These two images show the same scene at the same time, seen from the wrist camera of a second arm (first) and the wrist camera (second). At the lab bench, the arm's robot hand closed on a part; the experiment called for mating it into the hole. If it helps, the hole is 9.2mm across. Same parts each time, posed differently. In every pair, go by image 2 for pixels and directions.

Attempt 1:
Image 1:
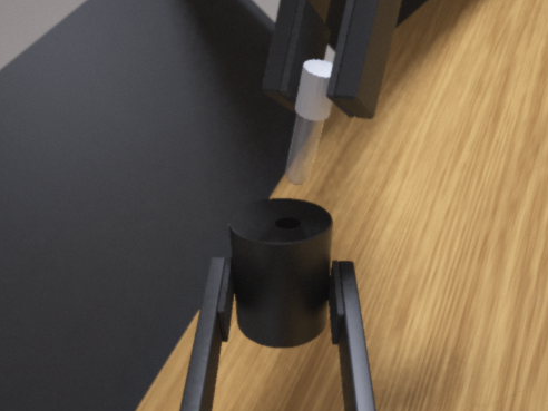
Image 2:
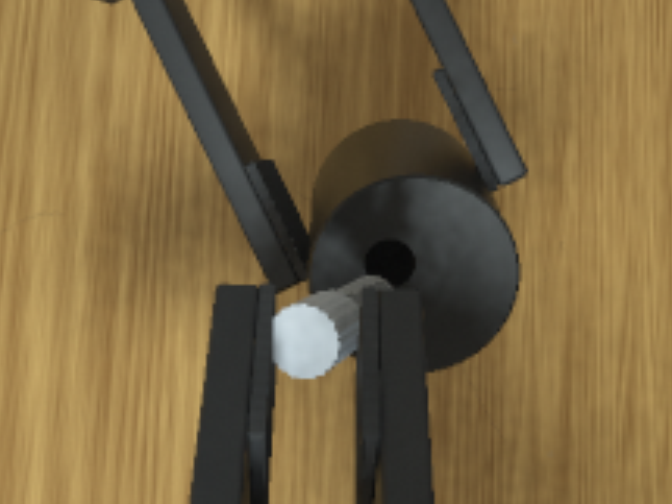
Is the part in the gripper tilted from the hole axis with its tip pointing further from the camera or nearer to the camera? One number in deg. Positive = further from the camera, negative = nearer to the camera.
14

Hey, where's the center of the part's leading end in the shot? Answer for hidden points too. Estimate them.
(376, 296)

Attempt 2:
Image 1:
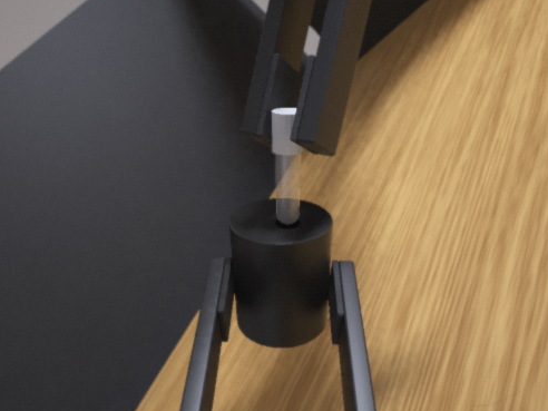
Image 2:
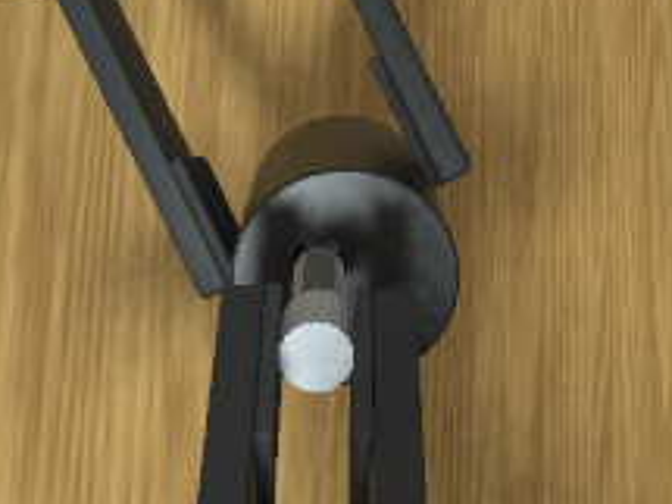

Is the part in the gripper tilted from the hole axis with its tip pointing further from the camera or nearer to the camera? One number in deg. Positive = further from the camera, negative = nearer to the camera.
0

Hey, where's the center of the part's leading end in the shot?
(319, 264)

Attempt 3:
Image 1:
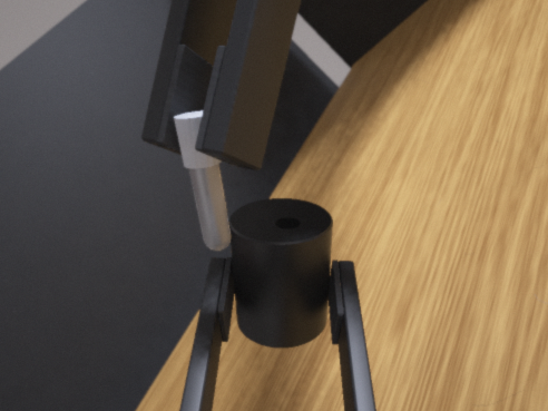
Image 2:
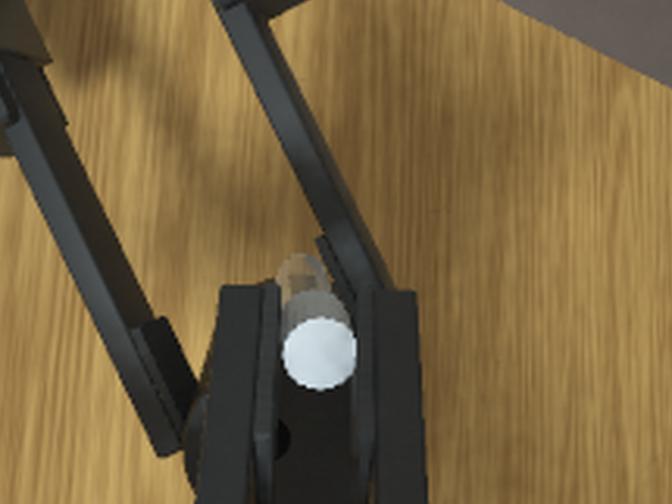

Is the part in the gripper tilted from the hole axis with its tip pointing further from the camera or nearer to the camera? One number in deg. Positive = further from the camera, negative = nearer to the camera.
1

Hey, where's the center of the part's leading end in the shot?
(300, 272)

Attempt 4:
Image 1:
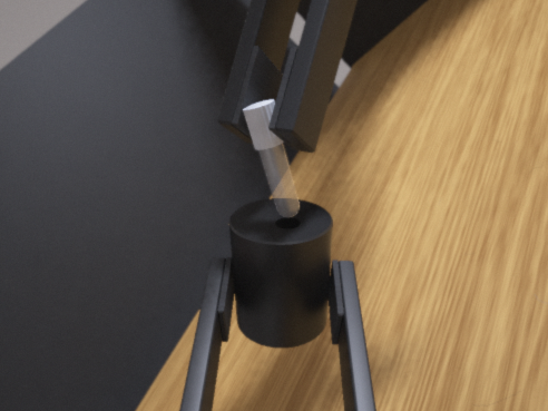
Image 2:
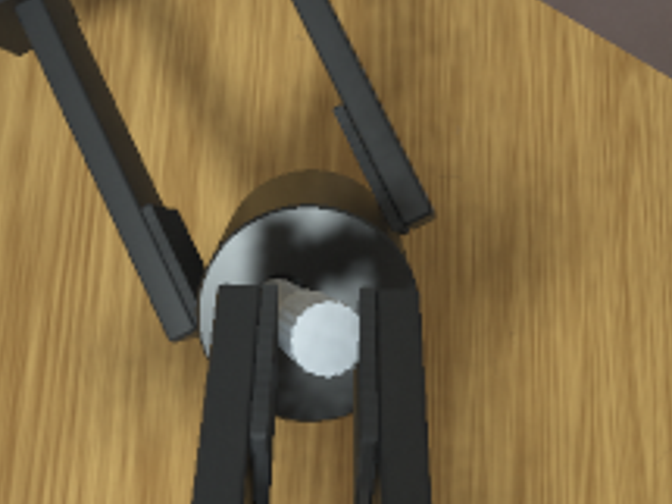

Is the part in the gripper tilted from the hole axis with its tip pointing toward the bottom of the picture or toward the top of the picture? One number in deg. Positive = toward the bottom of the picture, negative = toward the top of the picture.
6

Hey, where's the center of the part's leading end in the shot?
(272, 300)
